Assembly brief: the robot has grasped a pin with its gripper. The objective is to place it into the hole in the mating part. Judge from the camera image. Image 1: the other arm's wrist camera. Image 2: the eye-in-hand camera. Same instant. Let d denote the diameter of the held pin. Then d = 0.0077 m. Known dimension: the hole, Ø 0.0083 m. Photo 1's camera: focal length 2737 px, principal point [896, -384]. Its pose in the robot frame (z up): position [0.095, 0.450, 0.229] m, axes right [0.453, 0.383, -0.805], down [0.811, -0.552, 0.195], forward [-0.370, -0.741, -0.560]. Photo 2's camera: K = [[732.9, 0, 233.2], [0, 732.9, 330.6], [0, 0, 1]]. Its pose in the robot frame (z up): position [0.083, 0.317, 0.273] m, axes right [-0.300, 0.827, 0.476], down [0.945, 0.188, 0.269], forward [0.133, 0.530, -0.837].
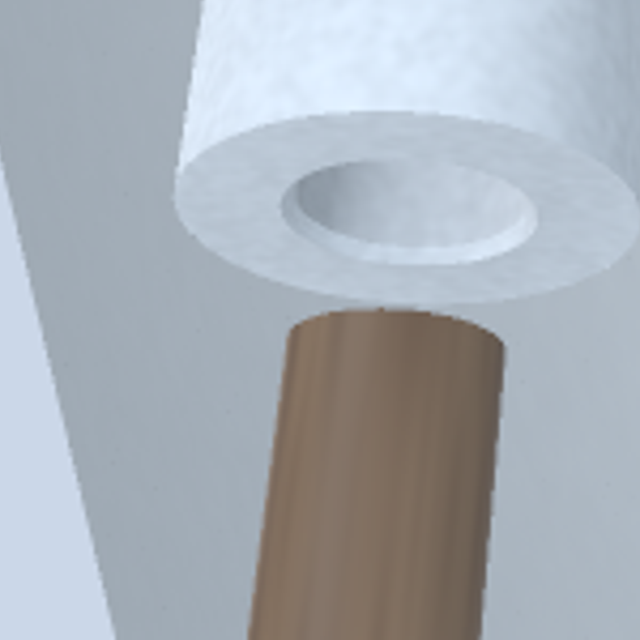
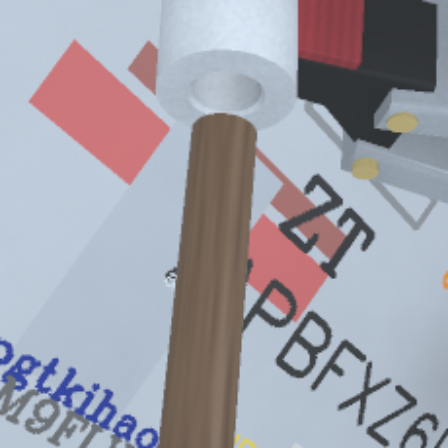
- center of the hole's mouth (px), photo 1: [409, 214]
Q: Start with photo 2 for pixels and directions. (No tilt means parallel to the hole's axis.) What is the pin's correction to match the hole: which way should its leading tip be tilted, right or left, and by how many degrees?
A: Left, 2 degrees
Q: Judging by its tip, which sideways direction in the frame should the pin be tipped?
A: Left
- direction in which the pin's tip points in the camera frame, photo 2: [0.07, -0.95, 0.31]
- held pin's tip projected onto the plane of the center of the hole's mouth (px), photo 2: [226, 95]
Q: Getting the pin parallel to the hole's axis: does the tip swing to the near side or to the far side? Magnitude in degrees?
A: near side, 1°
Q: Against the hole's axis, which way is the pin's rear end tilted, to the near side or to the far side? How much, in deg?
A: near side, 1°
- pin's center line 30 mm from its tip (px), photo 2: [202, 380]
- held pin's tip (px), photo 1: [396, 346]
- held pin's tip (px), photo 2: [224, 132]
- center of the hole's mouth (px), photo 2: [226, 95]
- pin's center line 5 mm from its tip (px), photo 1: [381, 488]
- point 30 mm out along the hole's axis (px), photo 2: [215, 337]
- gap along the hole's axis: 5.0 mm
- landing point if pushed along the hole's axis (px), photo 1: [410, 214]
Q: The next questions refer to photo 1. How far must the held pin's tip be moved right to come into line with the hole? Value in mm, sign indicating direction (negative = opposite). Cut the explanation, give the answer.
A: 0.0
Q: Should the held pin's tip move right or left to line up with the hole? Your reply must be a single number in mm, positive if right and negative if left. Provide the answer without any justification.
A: 0.0
